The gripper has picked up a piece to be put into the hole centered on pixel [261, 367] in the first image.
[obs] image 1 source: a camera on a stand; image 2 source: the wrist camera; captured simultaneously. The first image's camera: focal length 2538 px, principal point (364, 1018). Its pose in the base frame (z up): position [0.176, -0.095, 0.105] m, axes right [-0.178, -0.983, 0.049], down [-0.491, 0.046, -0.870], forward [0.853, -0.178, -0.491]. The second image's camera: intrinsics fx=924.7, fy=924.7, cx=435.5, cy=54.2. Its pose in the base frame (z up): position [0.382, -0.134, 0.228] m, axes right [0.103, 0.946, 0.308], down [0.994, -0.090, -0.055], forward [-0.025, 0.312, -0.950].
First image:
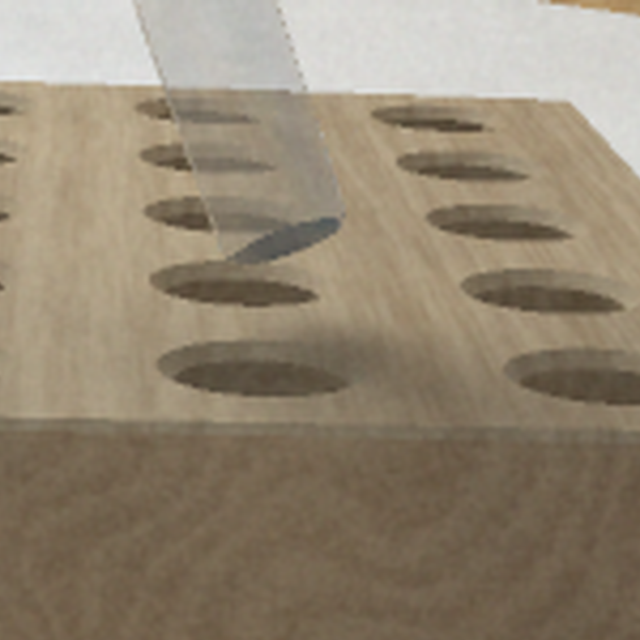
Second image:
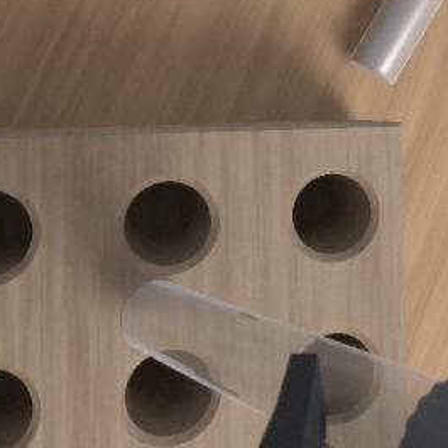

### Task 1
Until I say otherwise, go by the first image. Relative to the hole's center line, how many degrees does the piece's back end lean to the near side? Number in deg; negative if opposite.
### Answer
+1
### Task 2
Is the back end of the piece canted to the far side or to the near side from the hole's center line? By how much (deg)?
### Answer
Near side, 1 deg
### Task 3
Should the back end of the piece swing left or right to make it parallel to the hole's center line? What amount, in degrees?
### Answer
Right, 21 deg
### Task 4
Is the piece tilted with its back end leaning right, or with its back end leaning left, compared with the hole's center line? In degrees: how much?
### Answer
Left, 21 deg
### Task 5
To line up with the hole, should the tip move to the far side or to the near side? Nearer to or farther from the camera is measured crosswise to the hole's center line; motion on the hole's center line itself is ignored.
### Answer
Near side
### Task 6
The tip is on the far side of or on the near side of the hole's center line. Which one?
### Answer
Far side
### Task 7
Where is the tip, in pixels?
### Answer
(287, 241)
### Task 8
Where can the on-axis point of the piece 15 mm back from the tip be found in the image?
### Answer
(233, 84)
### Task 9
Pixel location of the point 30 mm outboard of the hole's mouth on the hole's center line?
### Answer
(271, 18)
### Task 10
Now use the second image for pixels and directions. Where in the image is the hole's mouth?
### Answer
(168, 224)
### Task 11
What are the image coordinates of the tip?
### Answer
(152, 314)
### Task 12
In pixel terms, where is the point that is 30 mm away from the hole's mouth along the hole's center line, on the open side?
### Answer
(174, 246)
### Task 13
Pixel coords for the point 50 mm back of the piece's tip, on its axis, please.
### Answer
(293, 376)
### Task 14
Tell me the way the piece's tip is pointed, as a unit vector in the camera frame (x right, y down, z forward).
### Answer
[-0.63, 0.05, 0.78]
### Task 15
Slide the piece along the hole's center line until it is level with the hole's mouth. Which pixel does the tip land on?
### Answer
(151, 305)
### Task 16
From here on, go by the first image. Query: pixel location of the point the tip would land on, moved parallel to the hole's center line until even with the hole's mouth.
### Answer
(284, 326)
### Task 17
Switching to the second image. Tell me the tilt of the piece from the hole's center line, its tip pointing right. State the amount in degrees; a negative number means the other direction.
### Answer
-21
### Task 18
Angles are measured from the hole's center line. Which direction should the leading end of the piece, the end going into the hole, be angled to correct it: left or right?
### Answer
right
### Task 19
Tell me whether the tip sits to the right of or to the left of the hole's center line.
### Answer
Left
